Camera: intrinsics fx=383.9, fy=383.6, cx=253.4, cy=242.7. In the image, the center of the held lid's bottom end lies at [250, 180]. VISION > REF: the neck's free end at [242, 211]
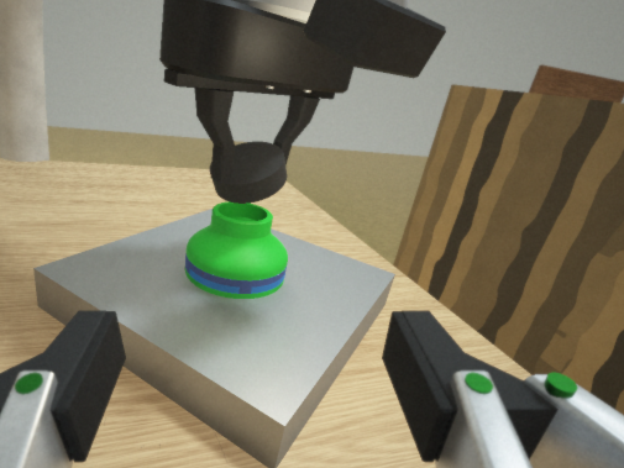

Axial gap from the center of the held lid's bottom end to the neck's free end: 21.7 mm
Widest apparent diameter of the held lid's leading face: 73 px
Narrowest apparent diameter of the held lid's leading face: 41 px
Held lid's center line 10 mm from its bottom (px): [247, 167]
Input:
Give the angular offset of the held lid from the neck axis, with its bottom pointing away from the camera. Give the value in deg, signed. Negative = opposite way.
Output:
+21
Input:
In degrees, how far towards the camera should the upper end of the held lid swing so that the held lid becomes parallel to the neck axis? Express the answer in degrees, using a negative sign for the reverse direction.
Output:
-21
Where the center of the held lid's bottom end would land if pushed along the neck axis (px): [246, 212]
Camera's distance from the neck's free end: 25.4 cm
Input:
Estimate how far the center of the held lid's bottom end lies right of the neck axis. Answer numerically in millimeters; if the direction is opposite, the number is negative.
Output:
+2.4
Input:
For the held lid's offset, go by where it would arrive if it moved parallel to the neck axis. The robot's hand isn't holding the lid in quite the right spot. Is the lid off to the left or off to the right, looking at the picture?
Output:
It's off to the right.
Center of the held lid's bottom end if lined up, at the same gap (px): [247, 179]
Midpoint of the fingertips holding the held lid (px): [250, 175]
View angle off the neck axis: 70°
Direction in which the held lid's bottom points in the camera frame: [0.18, 0.71, 0.69]
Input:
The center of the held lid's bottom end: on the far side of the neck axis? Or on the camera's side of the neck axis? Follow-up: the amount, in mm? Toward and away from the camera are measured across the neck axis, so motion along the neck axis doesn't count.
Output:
Hard to tell from this view: probably between 6.0 mm to the camera's side and 5.0 mm to the far side. A closer look or another angle would help.
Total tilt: 27°
